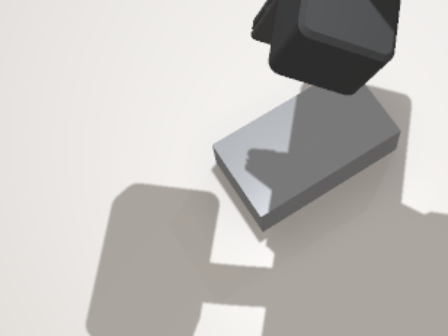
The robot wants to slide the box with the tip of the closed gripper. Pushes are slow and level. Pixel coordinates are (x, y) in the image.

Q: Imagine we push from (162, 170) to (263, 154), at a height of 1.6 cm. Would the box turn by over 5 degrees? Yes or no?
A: No
